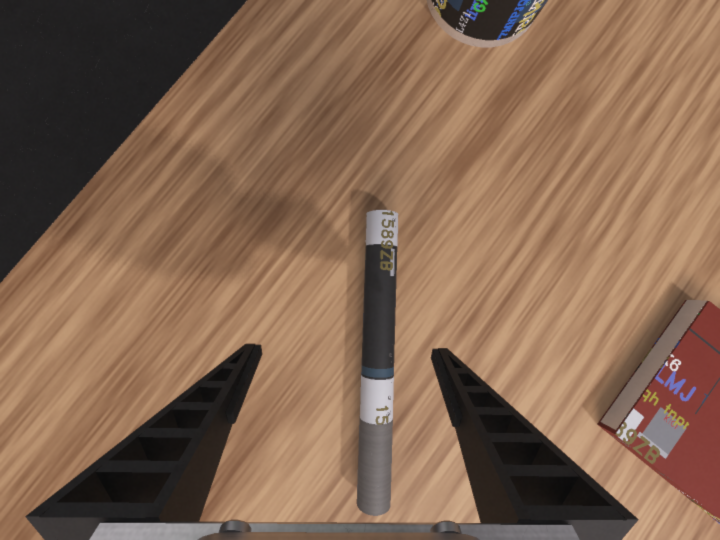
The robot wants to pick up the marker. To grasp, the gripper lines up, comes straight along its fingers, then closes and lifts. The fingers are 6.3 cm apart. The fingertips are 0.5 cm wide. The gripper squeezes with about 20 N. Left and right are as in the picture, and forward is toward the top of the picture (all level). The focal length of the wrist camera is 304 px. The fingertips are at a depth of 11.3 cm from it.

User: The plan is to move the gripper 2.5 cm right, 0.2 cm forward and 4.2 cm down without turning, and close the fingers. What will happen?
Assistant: It's held firmly, and lifts cleanly.

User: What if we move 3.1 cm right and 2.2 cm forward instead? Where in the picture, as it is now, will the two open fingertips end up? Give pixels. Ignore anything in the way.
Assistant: (346, 290) and (510, 295)

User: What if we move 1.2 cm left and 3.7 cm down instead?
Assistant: (259, 334) and (387, 337)
